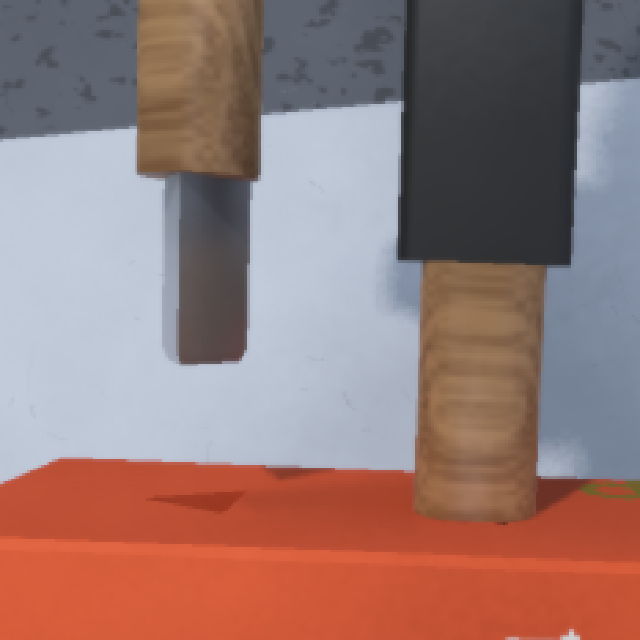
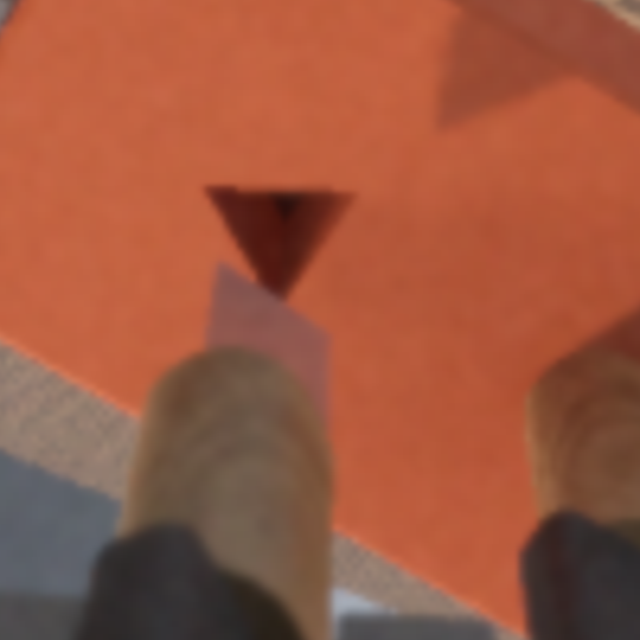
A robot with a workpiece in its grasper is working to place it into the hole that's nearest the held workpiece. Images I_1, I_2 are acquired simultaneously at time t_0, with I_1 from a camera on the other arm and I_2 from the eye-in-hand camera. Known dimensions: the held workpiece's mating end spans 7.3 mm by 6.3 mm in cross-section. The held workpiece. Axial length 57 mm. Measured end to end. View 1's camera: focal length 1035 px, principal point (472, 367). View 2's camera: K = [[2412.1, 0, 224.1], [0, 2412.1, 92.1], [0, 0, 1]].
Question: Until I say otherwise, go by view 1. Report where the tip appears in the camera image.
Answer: (195, 362)

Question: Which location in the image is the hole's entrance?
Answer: (204, 500)

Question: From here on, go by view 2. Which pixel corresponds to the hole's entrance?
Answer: (279, 231)

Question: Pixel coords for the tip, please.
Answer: (251, 318)

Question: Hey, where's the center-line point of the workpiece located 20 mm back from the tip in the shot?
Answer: (232, 496)

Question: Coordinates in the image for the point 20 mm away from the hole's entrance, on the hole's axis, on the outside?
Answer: (266, 378)

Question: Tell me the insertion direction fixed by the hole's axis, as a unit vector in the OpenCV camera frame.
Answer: [0.05, -0.31, 0.95]

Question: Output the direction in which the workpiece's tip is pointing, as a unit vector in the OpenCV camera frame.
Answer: [0.05, -0.31, 0.95]

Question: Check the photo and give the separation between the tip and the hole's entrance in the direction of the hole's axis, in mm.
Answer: 11.6

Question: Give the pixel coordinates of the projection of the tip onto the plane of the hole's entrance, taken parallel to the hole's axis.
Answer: (260, 238)

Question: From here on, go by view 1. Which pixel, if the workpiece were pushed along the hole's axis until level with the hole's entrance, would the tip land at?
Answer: (193, 502)

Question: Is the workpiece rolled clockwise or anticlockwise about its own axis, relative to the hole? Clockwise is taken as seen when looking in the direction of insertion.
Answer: clockwise

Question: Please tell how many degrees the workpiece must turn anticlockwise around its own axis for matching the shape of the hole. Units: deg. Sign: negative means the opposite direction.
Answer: +34.2

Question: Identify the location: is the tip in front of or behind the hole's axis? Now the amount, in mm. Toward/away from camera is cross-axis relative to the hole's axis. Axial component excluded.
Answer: 0.7 mm in front

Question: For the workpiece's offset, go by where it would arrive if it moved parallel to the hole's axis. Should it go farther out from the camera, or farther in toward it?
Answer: Farther out from the camera, 0.7 mm.
